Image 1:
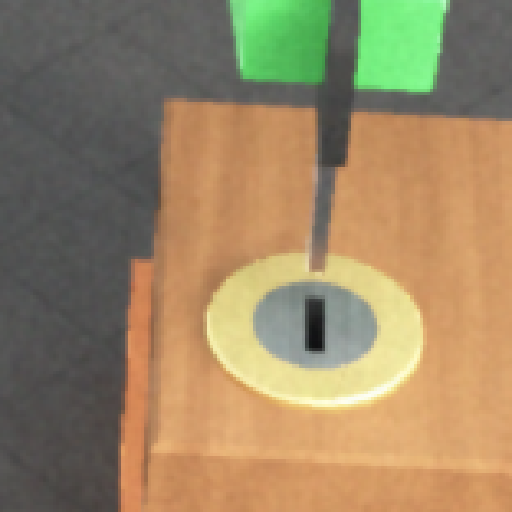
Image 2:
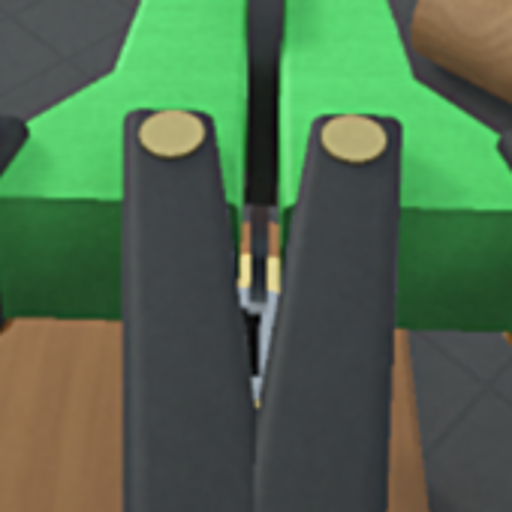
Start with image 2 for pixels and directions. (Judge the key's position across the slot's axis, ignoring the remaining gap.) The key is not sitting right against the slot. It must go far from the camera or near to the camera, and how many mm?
Far from the camera, by 1.5 mm.

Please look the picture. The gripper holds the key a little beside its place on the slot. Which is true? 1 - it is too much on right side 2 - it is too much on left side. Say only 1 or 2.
1

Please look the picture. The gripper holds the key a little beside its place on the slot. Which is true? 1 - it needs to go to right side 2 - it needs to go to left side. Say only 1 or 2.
2

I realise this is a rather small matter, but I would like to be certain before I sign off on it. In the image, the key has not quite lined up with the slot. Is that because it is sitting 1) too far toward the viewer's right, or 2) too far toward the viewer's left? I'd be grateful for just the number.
1
